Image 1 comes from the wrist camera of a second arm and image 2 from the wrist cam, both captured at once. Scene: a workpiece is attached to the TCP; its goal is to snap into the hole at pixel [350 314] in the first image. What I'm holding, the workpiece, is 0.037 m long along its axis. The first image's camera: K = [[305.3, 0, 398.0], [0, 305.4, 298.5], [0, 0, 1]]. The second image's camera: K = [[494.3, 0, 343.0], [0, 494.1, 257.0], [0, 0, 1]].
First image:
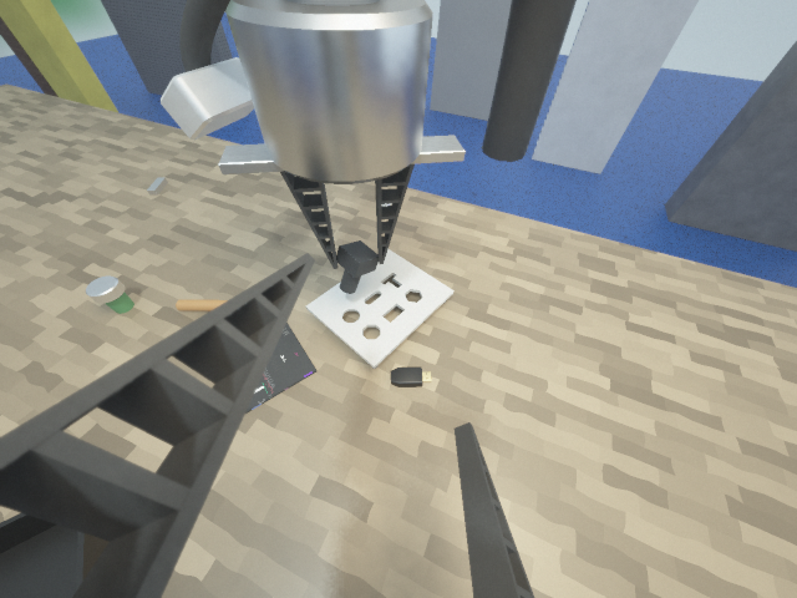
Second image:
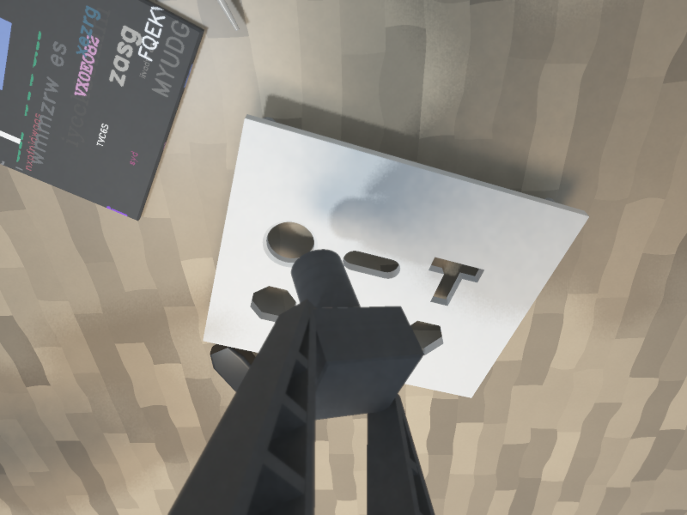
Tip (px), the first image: (347, 287)
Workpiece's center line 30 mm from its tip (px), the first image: (357, 258)
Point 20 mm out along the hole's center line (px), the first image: (348, 300)
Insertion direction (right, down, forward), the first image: [-0.03, 0.64, 0.77]
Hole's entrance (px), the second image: (290, 244)
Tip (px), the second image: (316, 268)
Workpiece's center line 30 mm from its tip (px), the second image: (350, 362)
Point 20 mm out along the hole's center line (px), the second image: (283, 283)
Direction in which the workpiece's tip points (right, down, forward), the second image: [-0.29, -0.69, 0.66]
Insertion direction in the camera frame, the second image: [0.00, -0.55, 0.83]
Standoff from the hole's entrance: 22 mm
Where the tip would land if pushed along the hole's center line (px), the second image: (320, 227)
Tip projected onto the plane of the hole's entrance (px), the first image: (350, 304)
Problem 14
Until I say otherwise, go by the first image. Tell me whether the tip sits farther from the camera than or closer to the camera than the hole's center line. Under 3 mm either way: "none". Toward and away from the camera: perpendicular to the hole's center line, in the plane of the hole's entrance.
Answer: Farther
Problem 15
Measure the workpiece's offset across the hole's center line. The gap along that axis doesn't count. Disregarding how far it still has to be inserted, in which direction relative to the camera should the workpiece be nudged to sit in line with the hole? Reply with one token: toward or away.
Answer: toward
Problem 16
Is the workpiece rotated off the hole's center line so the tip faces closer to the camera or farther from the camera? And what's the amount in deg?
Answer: Closer, 6°
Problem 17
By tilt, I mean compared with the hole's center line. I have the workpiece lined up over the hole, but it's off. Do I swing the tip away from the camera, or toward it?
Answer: Away from the camera.
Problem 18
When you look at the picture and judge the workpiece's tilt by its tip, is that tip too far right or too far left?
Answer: The tip is too far left.
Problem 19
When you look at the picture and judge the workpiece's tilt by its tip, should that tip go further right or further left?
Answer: The tip should go further right.
